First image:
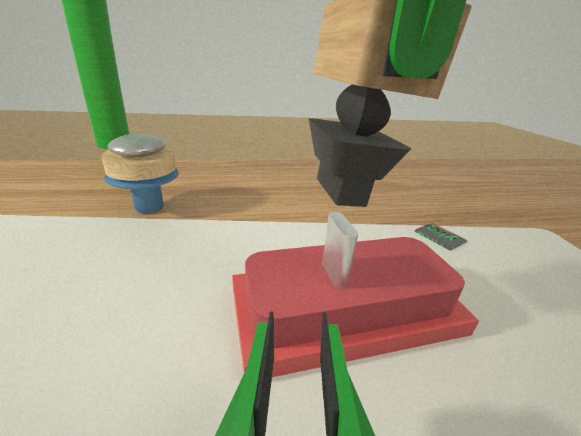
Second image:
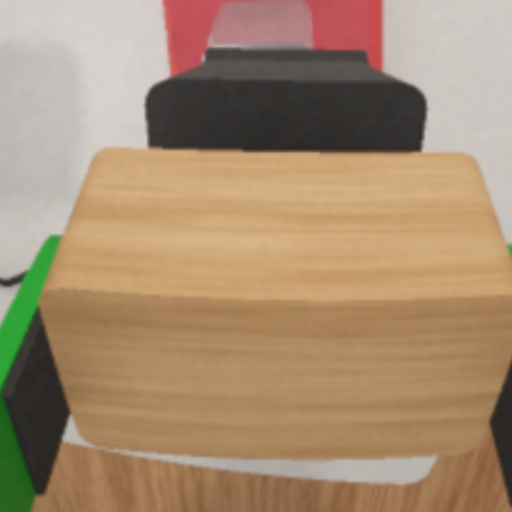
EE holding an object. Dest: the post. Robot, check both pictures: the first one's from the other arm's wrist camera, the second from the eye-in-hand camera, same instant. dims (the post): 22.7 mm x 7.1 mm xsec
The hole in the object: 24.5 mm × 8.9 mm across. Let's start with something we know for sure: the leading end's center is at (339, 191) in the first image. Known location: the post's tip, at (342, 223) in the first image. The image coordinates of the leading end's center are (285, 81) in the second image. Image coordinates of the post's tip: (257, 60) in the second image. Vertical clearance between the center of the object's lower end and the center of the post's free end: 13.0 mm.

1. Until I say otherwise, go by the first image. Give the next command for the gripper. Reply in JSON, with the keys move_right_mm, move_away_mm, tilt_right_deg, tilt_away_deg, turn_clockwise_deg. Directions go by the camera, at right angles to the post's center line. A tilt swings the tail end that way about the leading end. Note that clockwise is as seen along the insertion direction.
{"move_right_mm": 3.5, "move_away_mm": -4.7, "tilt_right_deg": -5, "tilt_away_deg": -3, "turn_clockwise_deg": -4}
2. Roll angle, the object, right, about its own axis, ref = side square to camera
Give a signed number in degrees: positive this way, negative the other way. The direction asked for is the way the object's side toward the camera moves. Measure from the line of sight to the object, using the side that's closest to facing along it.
25
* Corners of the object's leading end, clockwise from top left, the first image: (316, 178), (342, 180), (367, 207), (335, 205)
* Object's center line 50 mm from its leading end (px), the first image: (371, 68)
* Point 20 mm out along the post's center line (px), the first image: (349, 182)
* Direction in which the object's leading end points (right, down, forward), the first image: [-0.16, 0.88, 0.46]
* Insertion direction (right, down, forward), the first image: [-0.06, 0.87, 0.48]
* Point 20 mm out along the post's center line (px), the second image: (252, 103)
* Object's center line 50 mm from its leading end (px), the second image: (283, 273)
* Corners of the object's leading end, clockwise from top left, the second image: (205, 46), (367, 49), (362, 114), (207, 111)
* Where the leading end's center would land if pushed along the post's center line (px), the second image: (286, 55)
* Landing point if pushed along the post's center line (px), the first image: (335, 217)
